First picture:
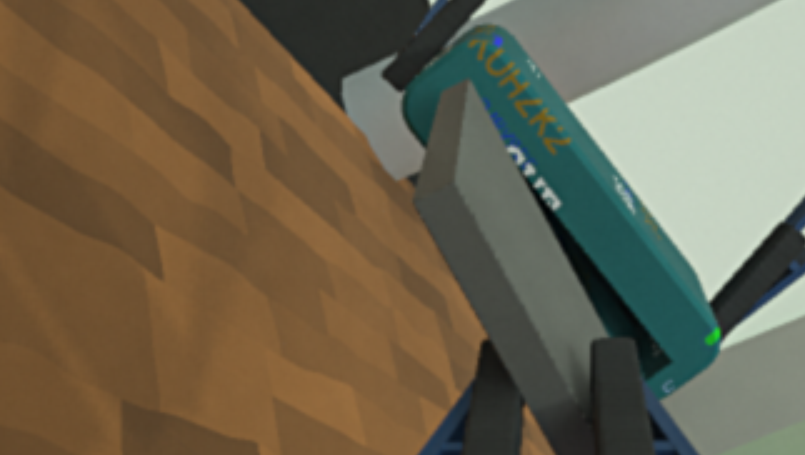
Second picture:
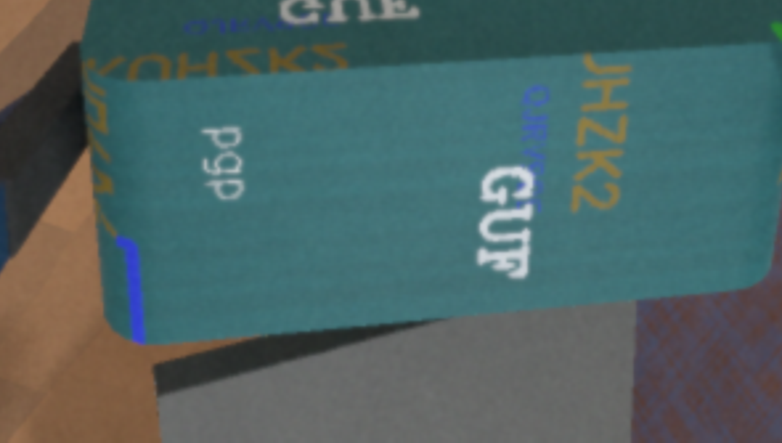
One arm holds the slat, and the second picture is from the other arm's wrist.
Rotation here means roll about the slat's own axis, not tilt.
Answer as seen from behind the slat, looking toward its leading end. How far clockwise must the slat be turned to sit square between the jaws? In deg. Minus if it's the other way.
27.1
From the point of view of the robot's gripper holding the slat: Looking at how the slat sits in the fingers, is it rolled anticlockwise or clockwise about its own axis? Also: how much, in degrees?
27.1° anticlockwise
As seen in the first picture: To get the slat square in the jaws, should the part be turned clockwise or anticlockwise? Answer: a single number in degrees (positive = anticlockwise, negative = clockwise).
-27.1
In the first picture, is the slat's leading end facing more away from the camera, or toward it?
Away
